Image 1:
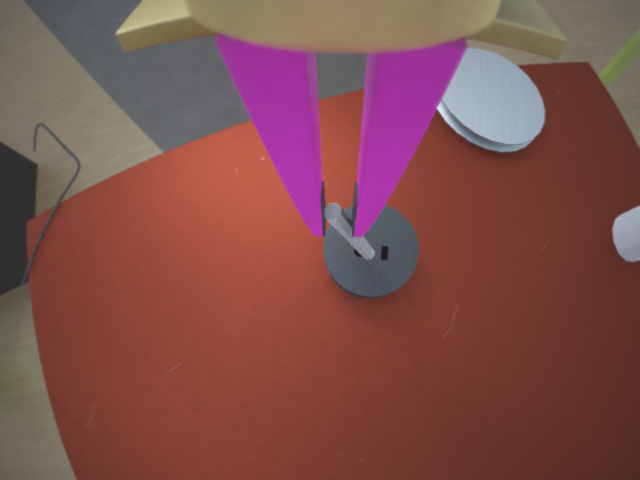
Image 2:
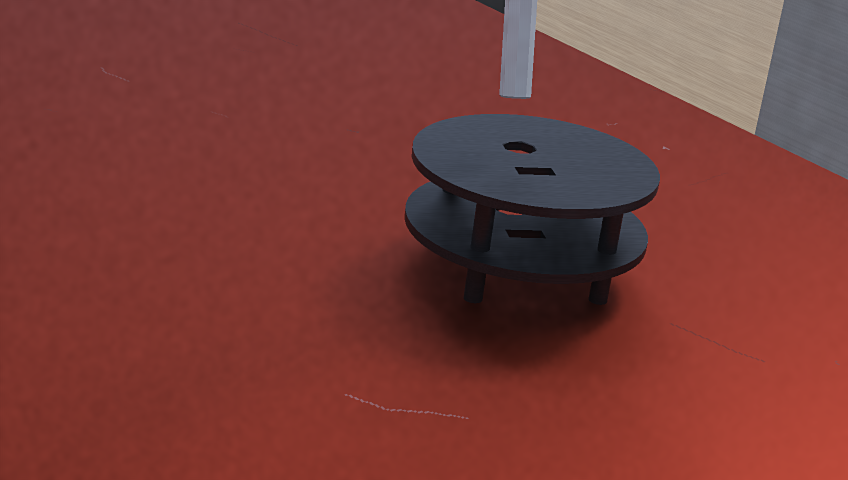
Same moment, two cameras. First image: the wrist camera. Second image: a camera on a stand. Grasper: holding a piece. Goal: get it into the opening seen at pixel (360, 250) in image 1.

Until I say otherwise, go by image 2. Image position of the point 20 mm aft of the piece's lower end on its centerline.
[520, 19]
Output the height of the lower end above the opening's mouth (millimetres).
15.4 mm
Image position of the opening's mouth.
[519, 147]
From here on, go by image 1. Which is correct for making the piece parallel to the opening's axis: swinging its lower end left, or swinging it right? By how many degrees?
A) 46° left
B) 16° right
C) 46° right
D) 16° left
D
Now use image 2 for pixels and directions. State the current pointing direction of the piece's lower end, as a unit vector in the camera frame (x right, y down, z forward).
[-0.05, 0.99, 0.16]
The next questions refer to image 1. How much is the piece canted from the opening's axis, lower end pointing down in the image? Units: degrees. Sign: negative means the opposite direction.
+2
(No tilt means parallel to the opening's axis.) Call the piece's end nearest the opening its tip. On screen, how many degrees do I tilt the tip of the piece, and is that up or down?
2°, up
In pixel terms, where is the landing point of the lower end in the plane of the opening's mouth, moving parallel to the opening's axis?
[366, 257]
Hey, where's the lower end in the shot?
[368, 253]
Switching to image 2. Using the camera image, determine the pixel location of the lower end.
[515, 97]
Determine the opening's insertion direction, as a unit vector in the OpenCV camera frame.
[-0.11, 0.90, 0.42]
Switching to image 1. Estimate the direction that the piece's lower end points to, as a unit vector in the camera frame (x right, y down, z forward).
[0.30, 0.22, 0.93]
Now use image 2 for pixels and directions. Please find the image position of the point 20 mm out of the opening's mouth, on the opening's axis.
[530, 75]
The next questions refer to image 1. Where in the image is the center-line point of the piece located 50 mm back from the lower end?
[349, 232]
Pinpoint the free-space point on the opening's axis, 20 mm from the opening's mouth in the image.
[362, 244]
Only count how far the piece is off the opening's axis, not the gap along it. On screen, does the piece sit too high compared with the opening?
No
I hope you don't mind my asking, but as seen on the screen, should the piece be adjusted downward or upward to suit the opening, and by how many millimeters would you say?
Upward, 5.0 mm
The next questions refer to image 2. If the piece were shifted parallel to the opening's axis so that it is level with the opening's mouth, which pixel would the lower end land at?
[507, 152]
